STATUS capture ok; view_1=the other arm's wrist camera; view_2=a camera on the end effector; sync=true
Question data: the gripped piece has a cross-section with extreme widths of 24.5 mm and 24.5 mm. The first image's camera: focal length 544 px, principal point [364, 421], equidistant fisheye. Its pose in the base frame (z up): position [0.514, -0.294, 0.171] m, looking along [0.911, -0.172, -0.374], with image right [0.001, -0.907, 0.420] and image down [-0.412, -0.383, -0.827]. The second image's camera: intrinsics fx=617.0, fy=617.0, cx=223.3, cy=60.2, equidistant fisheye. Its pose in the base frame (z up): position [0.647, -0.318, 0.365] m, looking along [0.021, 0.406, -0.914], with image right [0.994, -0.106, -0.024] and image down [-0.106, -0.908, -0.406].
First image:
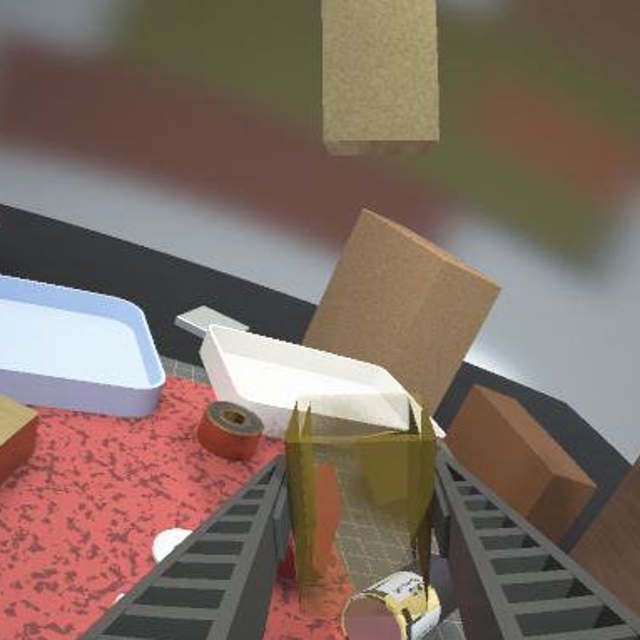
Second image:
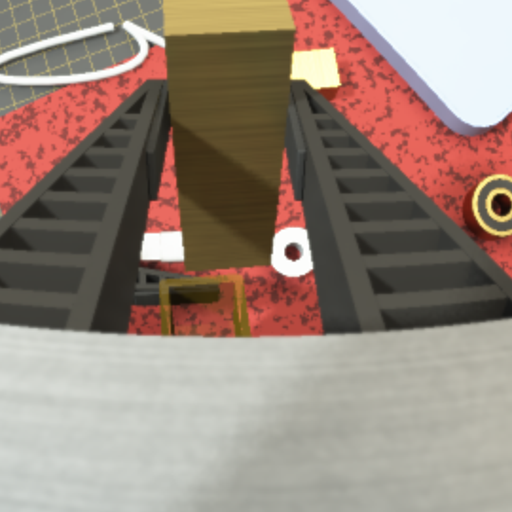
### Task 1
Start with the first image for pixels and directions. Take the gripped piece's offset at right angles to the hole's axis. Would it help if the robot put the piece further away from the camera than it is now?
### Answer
No

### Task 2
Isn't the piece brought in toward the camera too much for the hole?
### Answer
No
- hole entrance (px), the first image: [359, 415]
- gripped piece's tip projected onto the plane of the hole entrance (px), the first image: [382, 405]
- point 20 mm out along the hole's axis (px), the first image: [358, 333]
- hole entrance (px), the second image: [204, 313]

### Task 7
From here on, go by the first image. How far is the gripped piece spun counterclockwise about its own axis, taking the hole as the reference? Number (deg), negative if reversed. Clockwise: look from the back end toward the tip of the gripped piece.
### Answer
-1
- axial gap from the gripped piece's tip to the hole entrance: 63.6 mm
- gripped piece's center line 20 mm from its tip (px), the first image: [378, 68]

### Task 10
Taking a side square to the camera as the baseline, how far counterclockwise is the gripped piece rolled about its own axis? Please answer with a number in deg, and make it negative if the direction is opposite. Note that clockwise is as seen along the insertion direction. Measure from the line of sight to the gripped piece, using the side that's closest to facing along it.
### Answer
2
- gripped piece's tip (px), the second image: [224, 233]
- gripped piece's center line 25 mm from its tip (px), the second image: [224, 181]
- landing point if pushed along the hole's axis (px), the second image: [224, 325]
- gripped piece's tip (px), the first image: [379, 148]
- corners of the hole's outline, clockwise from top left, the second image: [168, 286], [234, 281], [242, 340], [171, 346]

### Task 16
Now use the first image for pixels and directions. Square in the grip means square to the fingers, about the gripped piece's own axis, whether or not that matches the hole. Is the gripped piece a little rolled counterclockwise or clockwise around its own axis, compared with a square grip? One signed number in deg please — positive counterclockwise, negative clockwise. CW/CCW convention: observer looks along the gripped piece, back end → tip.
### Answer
5
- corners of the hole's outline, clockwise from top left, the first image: [310, 399], [408, 397], [419, 434], [300, 436]

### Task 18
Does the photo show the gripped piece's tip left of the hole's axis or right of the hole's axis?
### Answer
right

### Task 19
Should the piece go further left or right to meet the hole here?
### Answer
left
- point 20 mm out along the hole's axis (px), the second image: [202, 288]

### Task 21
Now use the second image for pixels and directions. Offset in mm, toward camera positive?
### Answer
5.3 mm

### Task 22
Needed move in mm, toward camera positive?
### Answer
-5.3 mm
